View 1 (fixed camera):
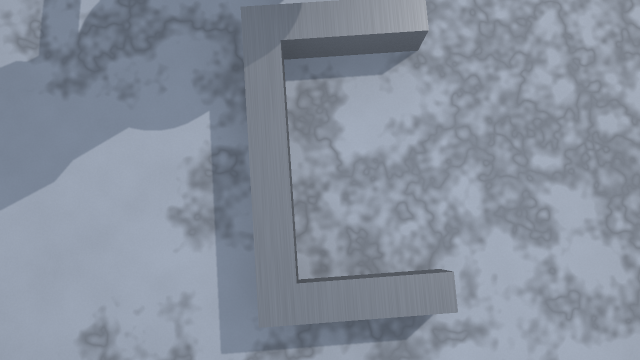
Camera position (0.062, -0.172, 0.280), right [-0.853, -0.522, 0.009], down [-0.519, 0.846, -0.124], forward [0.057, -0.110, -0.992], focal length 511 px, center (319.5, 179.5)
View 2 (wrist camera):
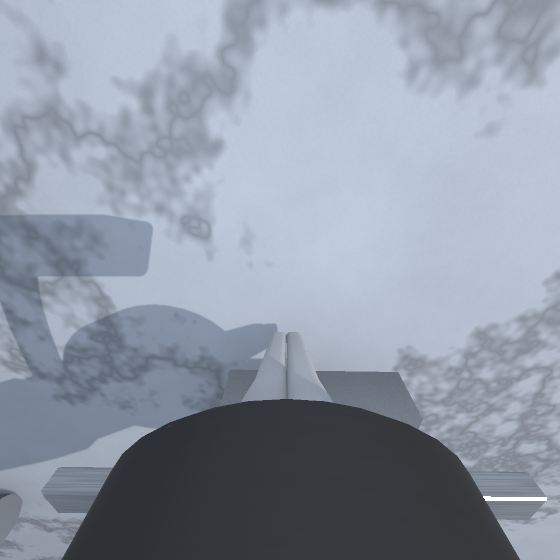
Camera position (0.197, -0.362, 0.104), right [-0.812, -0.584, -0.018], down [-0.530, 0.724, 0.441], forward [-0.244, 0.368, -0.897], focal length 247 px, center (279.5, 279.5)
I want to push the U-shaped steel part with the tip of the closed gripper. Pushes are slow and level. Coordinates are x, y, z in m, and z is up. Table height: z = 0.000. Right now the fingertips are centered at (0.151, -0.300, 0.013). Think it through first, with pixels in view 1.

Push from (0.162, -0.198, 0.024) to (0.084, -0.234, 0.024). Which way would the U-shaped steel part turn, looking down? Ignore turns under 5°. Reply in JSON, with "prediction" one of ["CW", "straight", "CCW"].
Center of mass: (315, 160)
Path: (176, 98) to (341, 117)
Looking along the push, its line passes 0.022 m left of the center of mass.
Pushing on the left turns it clockwise.
Answer: {"prediction": "CW"}
